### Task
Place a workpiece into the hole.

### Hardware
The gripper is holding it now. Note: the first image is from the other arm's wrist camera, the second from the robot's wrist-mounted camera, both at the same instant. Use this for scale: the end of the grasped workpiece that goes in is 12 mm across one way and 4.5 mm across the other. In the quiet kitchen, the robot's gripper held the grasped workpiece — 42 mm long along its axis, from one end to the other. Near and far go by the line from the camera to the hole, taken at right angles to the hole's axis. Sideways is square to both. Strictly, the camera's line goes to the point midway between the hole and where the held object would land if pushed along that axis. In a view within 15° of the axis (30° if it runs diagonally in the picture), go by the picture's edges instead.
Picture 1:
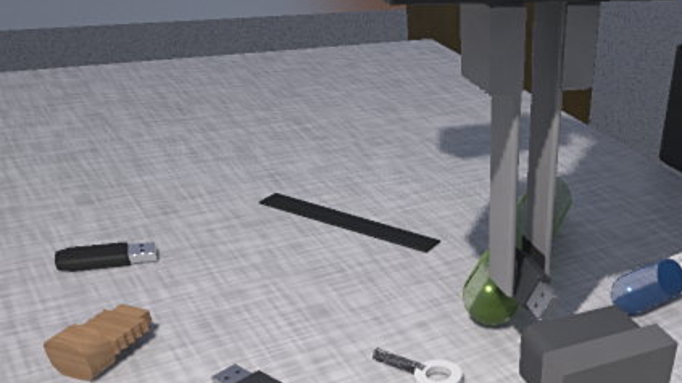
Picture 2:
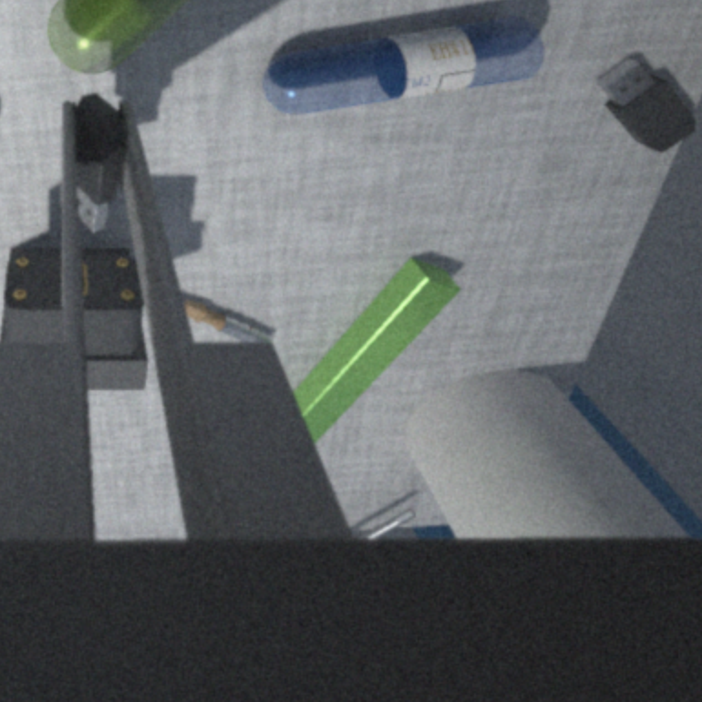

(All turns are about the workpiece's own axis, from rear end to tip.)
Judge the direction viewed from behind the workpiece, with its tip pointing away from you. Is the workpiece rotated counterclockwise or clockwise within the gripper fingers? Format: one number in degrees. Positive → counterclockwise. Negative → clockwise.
29
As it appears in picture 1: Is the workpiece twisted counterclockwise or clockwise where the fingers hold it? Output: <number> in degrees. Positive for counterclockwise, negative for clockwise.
-29
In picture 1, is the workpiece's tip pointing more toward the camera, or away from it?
Toward
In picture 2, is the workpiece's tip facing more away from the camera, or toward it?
Away
